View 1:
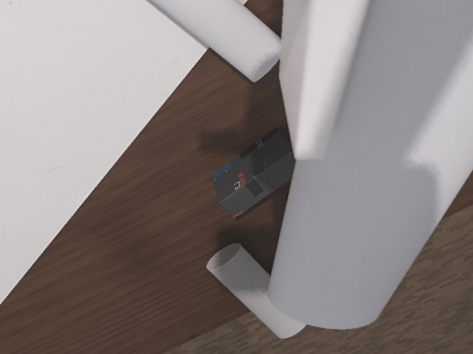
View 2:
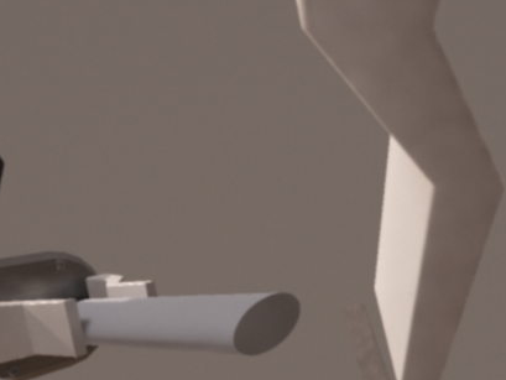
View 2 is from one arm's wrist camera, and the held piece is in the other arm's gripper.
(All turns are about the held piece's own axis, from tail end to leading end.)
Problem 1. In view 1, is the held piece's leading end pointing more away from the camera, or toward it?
away
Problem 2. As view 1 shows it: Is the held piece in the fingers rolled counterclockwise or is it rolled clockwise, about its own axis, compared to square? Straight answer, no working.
clockwise
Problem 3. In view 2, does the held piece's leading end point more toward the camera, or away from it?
toward
